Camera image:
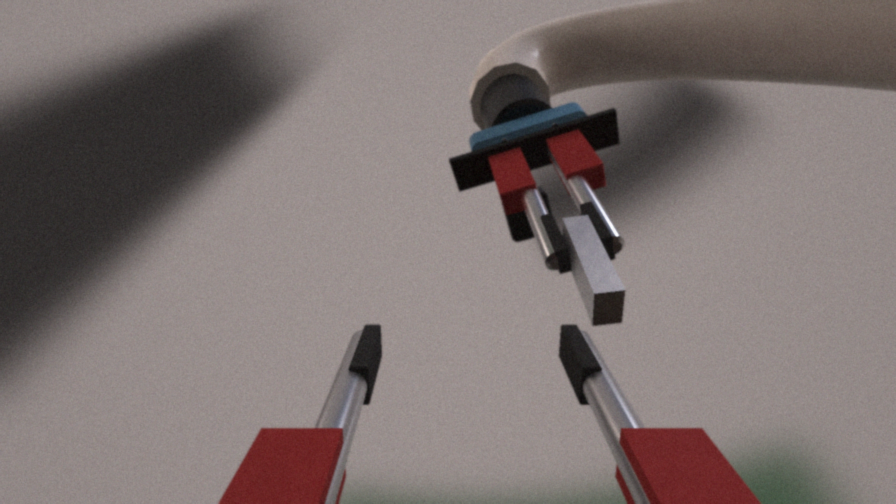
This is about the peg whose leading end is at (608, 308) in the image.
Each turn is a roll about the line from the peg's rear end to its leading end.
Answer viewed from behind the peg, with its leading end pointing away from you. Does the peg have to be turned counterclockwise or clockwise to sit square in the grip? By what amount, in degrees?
10° clockwise
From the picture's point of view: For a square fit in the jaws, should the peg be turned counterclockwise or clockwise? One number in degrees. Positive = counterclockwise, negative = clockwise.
10
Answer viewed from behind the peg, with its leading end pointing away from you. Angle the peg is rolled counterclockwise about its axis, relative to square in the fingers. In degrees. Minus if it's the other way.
10
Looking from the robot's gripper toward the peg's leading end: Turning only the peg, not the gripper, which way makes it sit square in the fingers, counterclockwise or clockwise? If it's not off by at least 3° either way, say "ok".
clockwise
